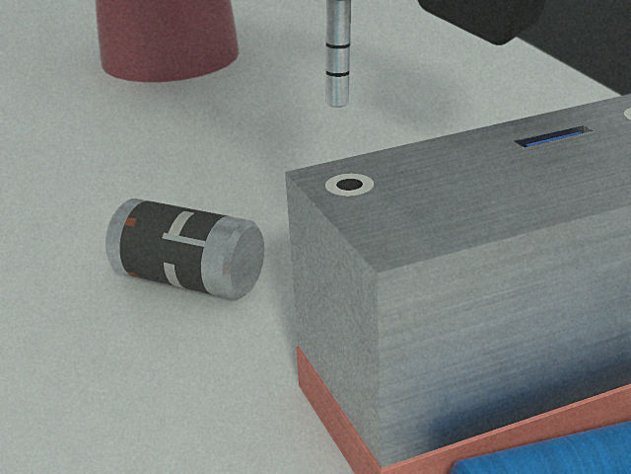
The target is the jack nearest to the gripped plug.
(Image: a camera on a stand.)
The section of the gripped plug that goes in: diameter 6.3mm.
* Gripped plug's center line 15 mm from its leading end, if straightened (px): (334, 51)
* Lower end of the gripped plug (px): (337, 104)
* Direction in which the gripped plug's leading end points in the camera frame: [-0.01, 0.88, 0.48]
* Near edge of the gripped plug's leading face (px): (337, 107)
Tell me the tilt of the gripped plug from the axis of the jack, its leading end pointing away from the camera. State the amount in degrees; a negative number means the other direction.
-1.2
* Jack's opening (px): (349, 184)
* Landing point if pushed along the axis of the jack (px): (339, 158)
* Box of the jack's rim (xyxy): [336, 178, 362, 190]
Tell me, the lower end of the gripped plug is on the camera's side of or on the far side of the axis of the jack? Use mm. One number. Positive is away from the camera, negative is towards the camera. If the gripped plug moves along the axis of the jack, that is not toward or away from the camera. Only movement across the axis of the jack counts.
+16
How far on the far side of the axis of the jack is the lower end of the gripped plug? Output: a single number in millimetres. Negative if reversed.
+16
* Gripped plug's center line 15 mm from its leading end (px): (338, 50)
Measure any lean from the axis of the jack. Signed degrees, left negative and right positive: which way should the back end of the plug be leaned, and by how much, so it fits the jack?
-3.2°
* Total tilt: 3.5 degrees
